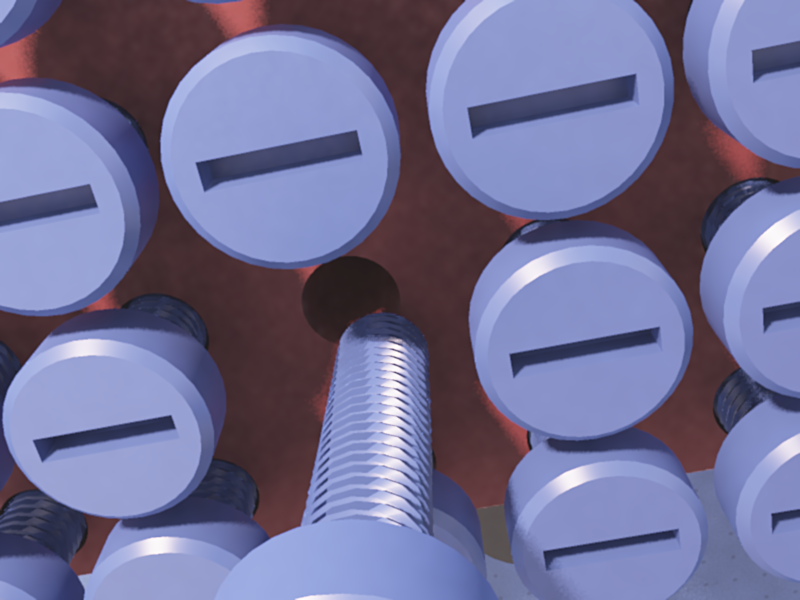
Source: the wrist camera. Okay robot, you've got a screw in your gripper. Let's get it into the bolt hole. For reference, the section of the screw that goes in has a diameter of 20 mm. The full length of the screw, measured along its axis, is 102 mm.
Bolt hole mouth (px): [351, 302]
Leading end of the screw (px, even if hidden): [383, 352]
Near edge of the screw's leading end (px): [386, 314]
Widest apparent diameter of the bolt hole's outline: 99 px
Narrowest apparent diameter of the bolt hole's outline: 90 px
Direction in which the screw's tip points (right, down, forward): [0.02, -0.37, 0.93]
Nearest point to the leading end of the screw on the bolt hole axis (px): [349, 314]
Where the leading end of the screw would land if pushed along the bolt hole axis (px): [383, 339]
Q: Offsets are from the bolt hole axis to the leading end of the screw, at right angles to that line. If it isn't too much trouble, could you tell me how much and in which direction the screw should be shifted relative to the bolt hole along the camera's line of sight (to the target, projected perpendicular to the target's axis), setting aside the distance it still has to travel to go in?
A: 8.5 mm toward the camera
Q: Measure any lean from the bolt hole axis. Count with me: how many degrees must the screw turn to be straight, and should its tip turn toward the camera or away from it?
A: 2 degrees, toward the camera.
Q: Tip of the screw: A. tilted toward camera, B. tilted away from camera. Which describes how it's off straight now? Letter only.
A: B
